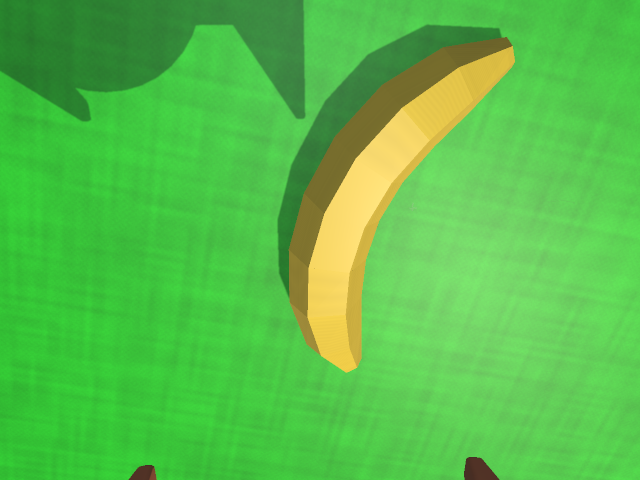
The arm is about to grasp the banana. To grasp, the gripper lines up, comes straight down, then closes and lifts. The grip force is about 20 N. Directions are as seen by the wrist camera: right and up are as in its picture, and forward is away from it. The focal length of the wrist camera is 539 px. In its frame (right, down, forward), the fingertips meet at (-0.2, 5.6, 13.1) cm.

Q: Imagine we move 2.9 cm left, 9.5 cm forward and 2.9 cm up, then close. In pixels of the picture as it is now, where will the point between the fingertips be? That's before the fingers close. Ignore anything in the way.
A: (244, 305)

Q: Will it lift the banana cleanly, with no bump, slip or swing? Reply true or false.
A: false

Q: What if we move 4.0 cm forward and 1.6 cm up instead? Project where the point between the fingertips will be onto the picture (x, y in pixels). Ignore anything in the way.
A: (313, 366)

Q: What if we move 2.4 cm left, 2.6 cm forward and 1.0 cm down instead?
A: (229, 466)

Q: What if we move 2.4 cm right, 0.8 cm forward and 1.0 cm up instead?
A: (403, 416)
